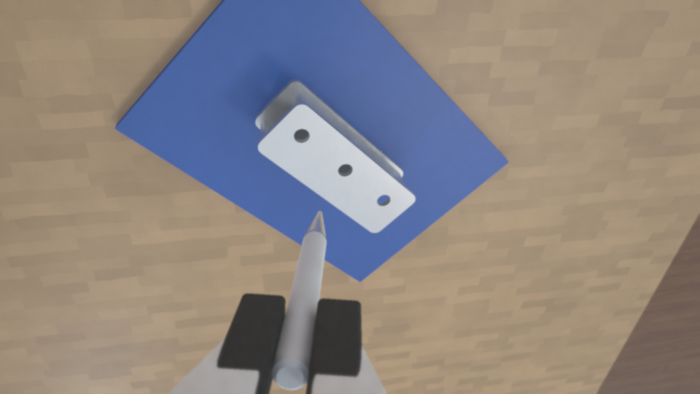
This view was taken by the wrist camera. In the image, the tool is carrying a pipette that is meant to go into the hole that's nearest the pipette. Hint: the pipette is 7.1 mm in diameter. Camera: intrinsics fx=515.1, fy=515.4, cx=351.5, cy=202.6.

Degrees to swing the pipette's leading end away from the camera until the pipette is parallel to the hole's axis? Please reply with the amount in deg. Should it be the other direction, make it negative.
-20

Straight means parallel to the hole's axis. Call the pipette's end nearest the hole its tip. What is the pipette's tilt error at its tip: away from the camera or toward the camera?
The tip is off by 20° away from the camera.

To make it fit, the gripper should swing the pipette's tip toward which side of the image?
Left

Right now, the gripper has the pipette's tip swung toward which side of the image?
Right

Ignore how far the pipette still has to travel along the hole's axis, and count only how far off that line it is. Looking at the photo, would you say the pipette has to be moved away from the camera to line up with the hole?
Yes

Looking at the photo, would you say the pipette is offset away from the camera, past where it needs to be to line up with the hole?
No
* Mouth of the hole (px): (301, 136)
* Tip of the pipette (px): (319, 212)
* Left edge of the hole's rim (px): (293, 137)
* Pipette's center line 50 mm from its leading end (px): (307, 279)
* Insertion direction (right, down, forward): [-0.19, -0.60, 0.78]
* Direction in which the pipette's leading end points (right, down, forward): [0.00, -0.33, 0.94]

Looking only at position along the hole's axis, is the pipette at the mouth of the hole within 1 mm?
No
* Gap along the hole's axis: 70 mm
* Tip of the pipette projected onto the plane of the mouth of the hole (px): (298, 119)
